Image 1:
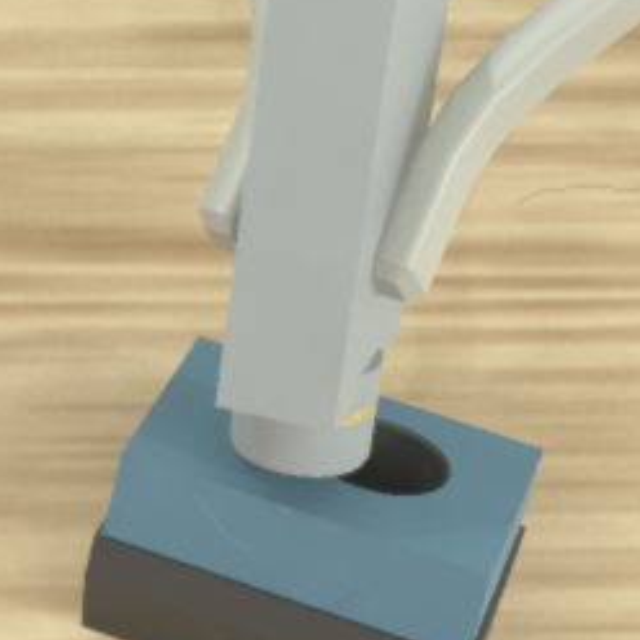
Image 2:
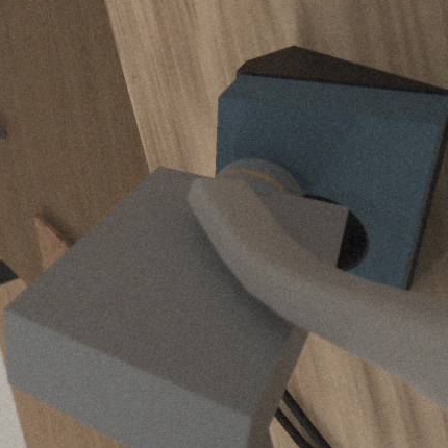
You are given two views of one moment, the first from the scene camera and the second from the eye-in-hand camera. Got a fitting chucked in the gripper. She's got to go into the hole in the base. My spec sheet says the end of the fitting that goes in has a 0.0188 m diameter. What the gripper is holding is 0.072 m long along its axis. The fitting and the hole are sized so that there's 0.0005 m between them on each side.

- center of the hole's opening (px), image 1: [376, 454]
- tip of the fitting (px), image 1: [298, 447]
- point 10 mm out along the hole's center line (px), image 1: [393, 391]
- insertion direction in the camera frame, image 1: [-0.19, 0.87, 0.45]
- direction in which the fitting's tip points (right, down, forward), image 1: [-0.09, 0.92, 0.38]
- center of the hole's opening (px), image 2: [313, 234]
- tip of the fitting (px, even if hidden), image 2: [257, 195]
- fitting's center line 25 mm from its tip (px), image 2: [219, 246]
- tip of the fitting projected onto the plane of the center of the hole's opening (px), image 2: [262, 188]
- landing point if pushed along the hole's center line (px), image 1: [293, 468]
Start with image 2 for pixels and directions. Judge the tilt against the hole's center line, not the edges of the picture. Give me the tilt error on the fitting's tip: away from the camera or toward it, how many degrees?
Away from the camera, 7.3°
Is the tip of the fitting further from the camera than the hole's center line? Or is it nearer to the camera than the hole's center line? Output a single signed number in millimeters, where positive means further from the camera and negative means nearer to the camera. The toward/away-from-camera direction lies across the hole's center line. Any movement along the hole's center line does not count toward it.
-5.0
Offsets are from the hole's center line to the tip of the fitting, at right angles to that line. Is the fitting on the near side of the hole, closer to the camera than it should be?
Yes
